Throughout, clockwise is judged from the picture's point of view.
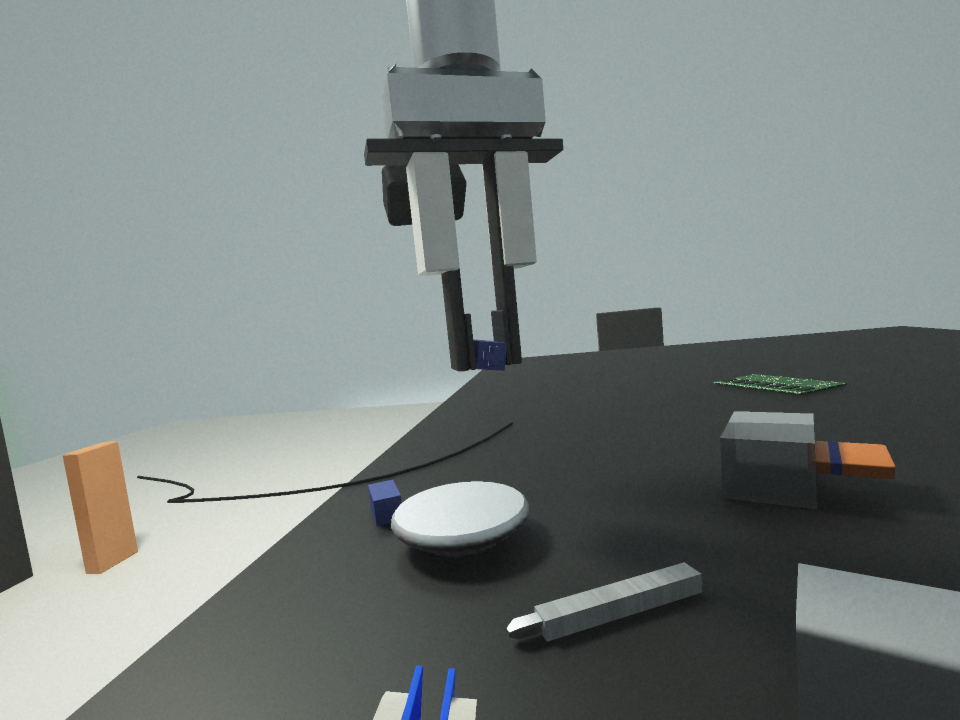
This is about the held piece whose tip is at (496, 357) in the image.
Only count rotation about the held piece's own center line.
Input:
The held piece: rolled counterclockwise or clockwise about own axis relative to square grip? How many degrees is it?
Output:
11° clockwise
